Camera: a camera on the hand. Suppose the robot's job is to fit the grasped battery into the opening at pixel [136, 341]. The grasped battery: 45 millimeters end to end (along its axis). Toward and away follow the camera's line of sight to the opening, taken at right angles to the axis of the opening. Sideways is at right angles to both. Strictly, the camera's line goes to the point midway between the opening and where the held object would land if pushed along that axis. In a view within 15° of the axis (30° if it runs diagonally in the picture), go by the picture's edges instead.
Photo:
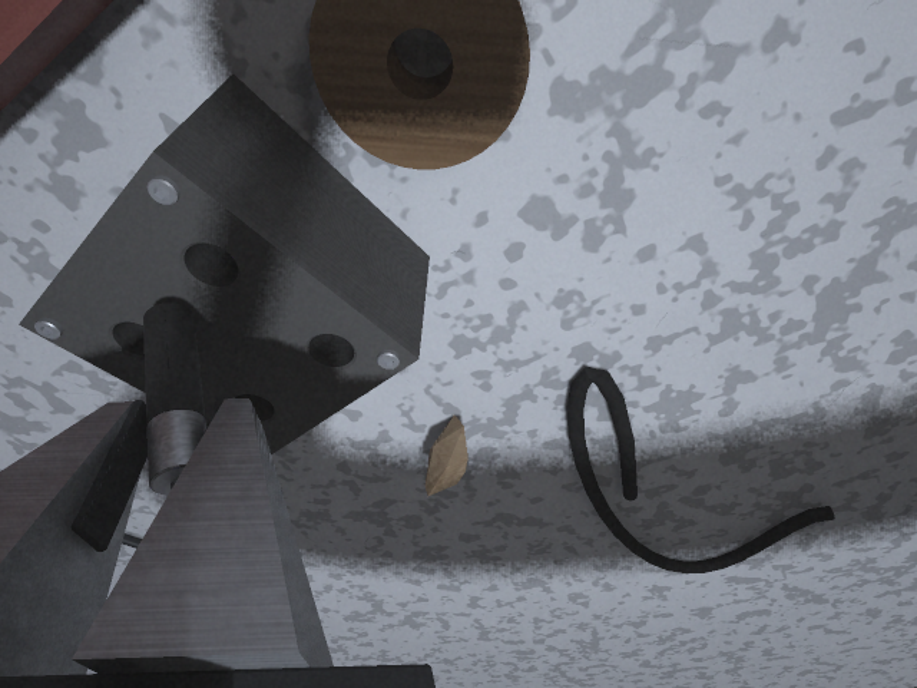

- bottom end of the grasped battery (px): (169, 318)
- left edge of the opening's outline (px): (112, 329)
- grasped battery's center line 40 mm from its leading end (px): (179, 463)
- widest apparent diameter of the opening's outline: 52 px
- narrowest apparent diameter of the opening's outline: 30 px
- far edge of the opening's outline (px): (128, 353)
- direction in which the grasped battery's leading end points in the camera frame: [-0.37, -0.72, 0.59]
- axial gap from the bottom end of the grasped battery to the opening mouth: 4.0 mm
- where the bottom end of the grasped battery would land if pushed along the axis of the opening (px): (175, 307)
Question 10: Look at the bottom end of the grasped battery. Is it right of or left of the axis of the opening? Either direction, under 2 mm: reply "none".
right
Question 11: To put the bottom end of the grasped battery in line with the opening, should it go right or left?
left
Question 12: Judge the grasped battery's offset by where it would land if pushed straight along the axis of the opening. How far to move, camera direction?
17.7 mm away from the camera.
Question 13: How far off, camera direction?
17.7 mm too close to the camera.
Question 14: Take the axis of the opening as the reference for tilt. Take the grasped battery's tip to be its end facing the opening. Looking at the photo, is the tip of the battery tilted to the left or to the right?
To the left.
